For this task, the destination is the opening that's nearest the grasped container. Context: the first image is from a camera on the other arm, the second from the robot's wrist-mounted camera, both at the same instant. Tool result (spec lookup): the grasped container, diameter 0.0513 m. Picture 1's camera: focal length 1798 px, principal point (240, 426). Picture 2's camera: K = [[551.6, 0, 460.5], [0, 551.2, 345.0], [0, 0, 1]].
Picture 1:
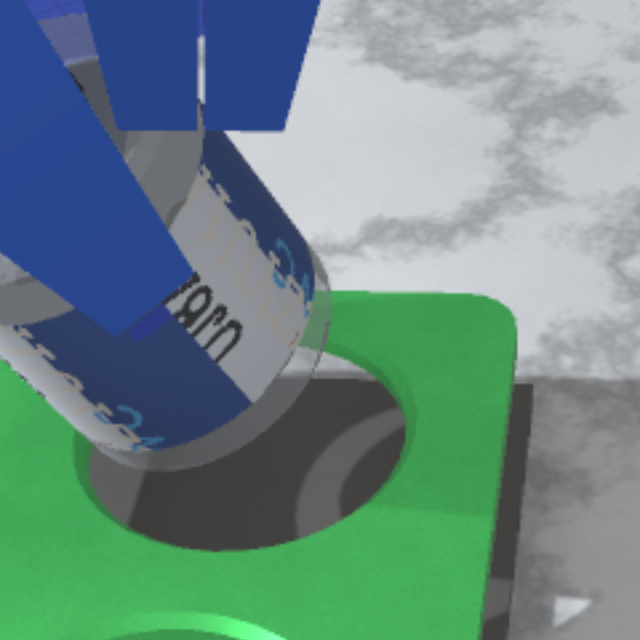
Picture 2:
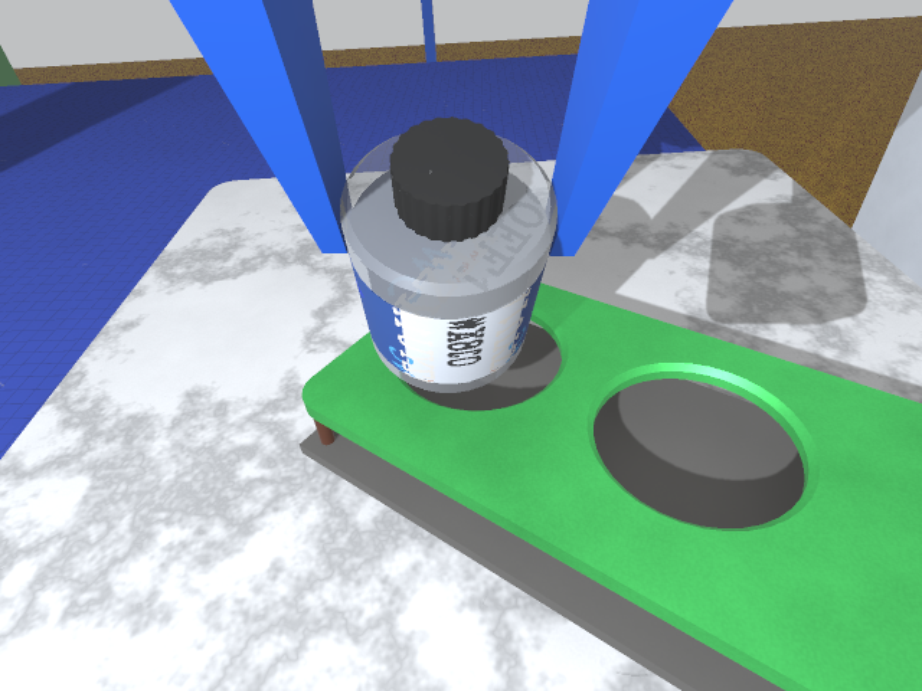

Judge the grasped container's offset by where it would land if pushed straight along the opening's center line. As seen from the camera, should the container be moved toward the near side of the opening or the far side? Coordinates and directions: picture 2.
far
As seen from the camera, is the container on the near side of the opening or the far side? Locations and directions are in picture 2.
near
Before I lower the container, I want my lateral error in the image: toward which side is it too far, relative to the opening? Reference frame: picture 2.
The left.
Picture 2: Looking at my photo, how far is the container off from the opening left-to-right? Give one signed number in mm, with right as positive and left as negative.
-9.8 mm
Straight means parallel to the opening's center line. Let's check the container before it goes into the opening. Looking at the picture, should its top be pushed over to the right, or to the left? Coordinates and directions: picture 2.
Left
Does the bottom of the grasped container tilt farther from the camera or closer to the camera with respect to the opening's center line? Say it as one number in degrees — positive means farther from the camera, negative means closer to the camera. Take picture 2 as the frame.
24
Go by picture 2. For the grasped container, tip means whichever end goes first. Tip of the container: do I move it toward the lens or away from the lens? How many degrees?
Toward the lens, 24°
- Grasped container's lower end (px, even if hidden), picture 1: (203, 347)
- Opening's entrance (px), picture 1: (243, 426)
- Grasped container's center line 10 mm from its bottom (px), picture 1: (176, 317)
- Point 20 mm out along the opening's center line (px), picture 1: (228, 339)
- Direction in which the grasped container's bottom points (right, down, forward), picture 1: [0.45, 0.48, 0.75]
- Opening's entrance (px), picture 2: (478, 346)
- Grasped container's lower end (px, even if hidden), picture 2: (448, 323)
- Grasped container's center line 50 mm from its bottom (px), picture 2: (449, 227)
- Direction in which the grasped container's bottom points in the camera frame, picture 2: [-0.02, 0.44, 0.90]
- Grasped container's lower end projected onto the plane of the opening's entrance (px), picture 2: (450, 350)
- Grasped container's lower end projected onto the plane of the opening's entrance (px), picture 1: (213, 398)
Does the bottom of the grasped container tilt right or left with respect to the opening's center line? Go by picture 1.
Right
